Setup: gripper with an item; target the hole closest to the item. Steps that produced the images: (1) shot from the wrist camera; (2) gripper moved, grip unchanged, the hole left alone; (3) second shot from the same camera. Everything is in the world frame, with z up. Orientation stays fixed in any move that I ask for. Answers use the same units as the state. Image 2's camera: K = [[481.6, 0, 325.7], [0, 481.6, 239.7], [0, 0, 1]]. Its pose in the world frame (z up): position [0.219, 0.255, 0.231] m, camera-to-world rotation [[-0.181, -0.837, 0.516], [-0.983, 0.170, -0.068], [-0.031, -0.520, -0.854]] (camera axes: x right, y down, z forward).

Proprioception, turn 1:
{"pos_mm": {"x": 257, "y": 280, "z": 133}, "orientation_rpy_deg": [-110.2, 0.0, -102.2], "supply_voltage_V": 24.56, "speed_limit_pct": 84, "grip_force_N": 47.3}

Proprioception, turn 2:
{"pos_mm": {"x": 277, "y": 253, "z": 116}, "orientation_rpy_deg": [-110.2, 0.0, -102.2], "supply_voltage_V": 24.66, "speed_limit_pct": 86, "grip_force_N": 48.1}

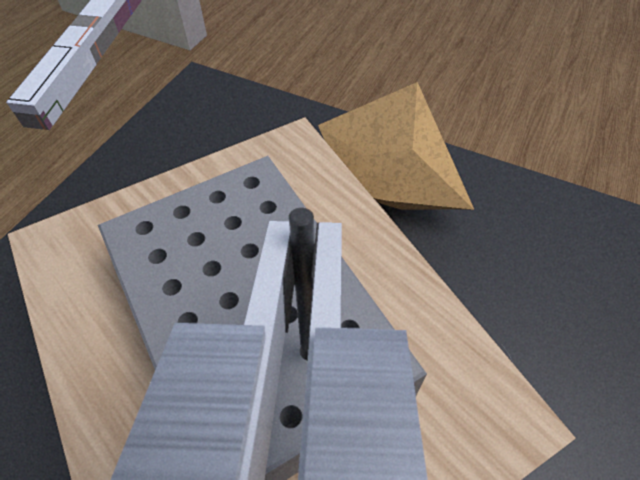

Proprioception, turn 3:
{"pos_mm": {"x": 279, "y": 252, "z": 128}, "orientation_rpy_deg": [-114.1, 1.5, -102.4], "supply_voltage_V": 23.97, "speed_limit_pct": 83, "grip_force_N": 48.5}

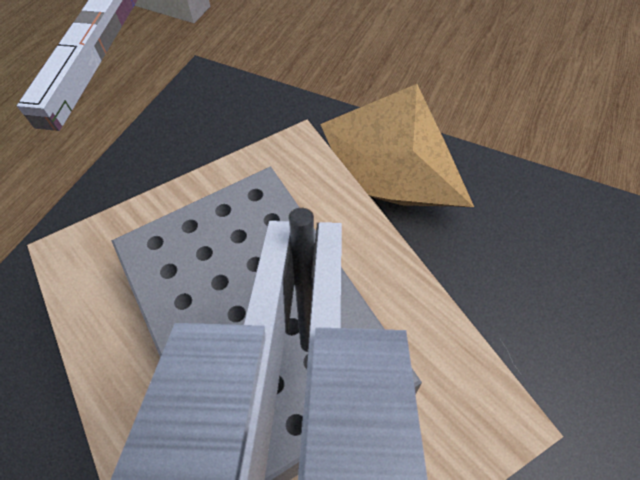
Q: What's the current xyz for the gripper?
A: {"x": 279, "y": 252, "z": 128}

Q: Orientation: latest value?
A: [-114.1, 1.5, -102.4]

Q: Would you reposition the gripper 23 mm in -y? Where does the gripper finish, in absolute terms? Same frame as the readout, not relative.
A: {"x": 279, "y": 229, "z": 128}
